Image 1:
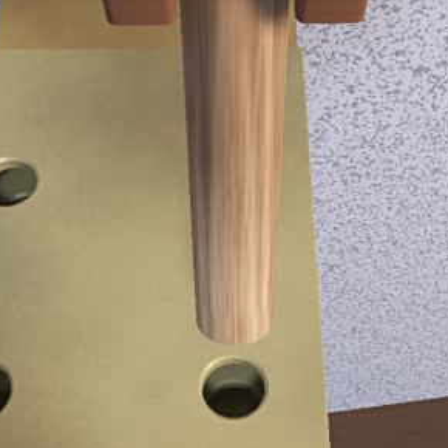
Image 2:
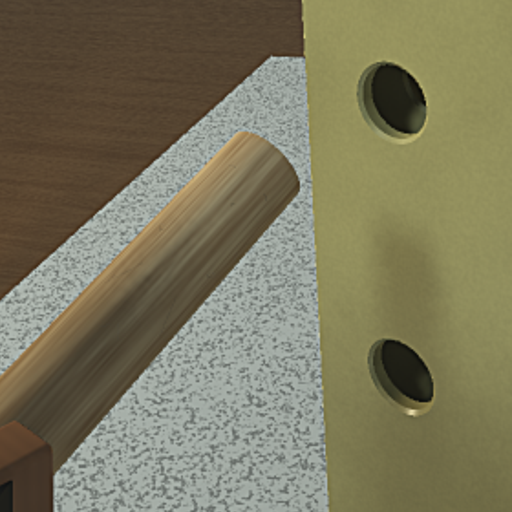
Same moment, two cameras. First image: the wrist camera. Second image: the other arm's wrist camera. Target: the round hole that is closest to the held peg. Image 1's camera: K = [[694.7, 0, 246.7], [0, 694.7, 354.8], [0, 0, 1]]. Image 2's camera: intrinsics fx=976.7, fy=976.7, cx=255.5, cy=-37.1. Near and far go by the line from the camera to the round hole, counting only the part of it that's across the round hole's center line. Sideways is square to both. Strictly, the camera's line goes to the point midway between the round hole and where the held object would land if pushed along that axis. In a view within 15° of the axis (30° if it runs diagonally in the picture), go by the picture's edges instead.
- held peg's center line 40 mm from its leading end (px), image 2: (84, 362)
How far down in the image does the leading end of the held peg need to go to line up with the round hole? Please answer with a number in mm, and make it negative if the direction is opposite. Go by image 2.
0.5
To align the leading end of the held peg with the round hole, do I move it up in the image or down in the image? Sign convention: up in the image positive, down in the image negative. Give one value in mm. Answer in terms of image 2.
-0.5
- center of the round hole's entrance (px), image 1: (233, 386)
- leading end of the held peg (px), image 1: (234, 318)
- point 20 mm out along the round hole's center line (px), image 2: (322, 138)
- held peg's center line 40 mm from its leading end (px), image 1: (234, 98)
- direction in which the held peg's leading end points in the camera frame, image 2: [0.61, -0.54, 0.57]
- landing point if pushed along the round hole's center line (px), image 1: (236, 386)
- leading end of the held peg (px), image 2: (265, 165)
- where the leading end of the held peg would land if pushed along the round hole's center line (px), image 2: (388, 101)
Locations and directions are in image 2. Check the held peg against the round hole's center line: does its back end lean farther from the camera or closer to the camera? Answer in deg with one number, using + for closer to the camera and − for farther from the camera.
-13
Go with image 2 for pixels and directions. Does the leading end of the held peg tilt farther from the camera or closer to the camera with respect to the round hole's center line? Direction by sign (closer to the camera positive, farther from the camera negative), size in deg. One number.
13
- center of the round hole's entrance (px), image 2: (391, 102)
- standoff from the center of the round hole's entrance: 33.7 mm
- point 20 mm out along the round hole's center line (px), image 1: (231, 349)
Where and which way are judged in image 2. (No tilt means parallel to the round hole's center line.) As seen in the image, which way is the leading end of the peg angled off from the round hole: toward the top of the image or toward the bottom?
top
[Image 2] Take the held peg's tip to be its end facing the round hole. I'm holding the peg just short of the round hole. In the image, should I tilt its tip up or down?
Down
